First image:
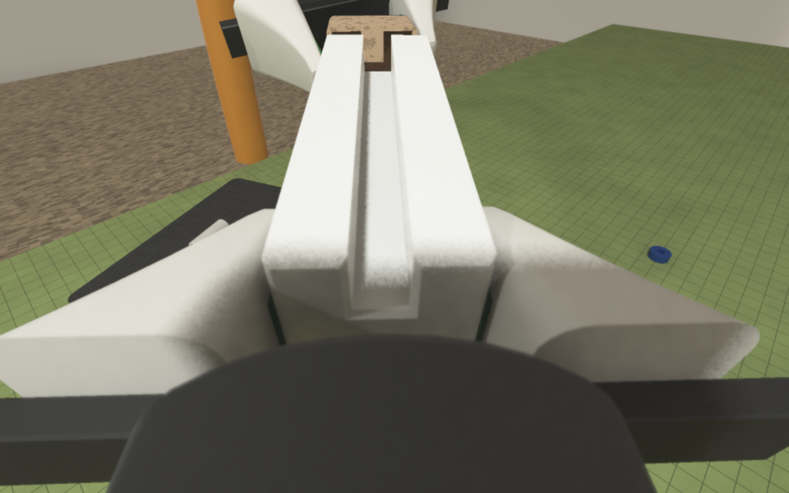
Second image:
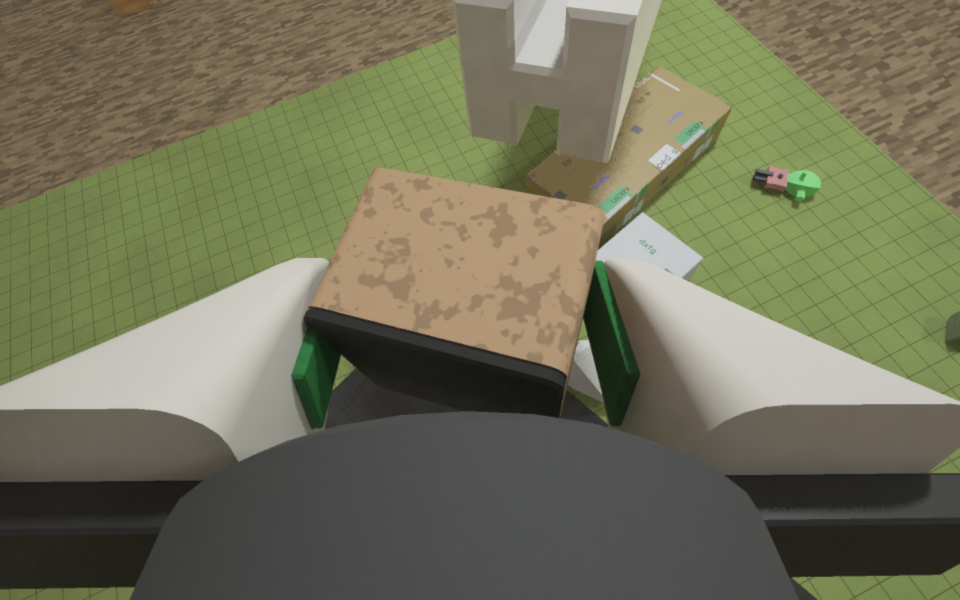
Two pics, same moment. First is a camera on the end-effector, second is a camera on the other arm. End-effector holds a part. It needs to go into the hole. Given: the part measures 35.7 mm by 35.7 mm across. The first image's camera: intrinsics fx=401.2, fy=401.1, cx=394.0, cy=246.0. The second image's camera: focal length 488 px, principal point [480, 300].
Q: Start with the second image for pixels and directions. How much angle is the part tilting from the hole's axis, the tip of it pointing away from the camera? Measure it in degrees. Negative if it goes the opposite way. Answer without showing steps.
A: -4
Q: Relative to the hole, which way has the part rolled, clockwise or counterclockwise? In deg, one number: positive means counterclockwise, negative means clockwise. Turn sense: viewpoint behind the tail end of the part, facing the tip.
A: 0
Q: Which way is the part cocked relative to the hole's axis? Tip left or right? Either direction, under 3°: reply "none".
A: left
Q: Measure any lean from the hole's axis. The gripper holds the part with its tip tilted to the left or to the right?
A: The tip is tilted to the left.
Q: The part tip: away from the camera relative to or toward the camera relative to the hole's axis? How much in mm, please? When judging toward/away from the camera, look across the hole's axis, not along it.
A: toward, 5.7 mm
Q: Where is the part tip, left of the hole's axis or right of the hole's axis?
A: left
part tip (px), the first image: [377, 83]
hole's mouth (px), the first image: [373, 73]
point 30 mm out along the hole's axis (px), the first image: [376, 93]
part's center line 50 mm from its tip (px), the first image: [378, 147]
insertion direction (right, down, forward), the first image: [-0.09, -0.61, 0.78]
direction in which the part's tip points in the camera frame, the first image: [-0.04, -0.68, 0.73]
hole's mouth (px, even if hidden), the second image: [491, 248]
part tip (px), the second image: [536, 90]
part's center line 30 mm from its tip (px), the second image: [573, 10]
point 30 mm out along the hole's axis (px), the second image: [529, 134]
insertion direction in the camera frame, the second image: [-0.29, 0.88, -0.37]
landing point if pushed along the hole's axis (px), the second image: [487, 232]
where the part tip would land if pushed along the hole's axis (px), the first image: [373, 60]
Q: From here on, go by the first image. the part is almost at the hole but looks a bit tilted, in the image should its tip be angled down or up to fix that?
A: its tip should be angled down.
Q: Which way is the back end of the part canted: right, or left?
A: It's canted left.
